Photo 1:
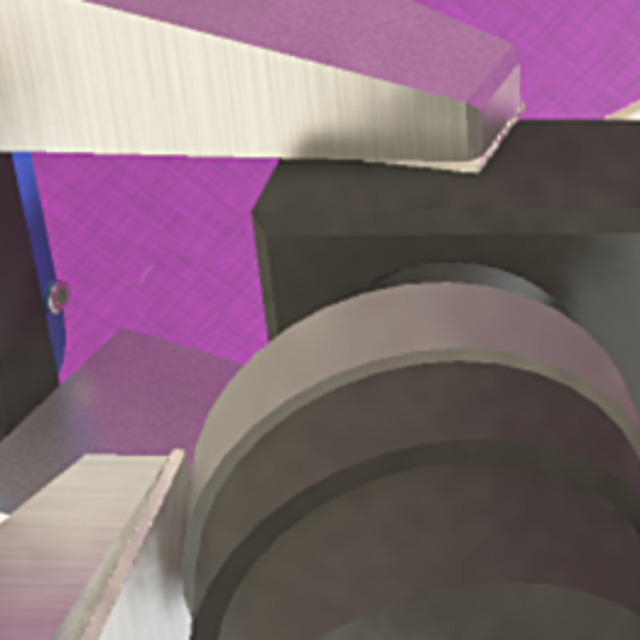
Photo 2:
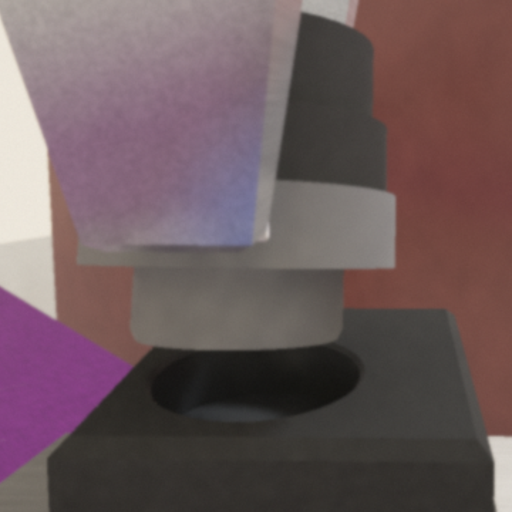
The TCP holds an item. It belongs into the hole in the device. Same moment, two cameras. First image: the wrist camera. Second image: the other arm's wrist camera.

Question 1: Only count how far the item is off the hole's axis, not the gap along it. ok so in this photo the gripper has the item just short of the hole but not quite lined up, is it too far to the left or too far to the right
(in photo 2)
too far to the left
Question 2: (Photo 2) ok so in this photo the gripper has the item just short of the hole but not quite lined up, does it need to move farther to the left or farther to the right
farther to the right
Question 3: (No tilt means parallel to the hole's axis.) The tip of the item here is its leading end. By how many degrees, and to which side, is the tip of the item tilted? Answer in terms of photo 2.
3° to the left
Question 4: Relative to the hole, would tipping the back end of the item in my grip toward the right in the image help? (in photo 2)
No
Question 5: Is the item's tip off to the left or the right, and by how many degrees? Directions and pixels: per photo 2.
The left, 3°
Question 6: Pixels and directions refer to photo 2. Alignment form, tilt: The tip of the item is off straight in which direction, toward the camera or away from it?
The tip is off straight by 13° toward the camera.
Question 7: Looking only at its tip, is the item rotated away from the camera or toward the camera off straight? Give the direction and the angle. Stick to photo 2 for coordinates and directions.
Toward the camera, 13°
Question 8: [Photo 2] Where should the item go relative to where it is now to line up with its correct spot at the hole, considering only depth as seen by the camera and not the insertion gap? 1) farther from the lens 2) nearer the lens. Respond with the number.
1
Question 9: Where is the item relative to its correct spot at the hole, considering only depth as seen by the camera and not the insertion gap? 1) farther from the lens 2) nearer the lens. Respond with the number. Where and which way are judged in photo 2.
2
